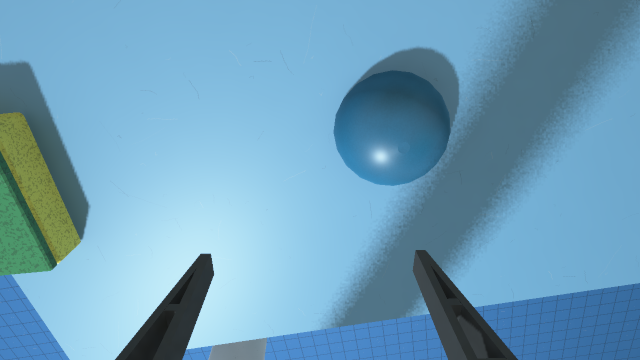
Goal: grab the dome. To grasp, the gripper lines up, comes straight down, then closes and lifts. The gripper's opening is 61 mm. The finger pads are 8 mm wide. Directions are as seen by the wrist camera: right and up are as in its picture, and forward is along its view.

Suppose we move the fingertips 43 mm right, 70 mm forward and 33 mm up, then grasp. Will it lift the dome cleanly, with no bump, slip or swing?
No.

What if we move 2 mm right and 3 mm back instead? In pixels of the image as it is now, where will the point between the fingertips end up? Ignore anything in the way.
(319, 264)

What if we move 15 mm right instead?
(363, 262)

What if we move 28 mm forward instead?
(315, 244)

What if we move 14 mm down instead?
(313, 308)
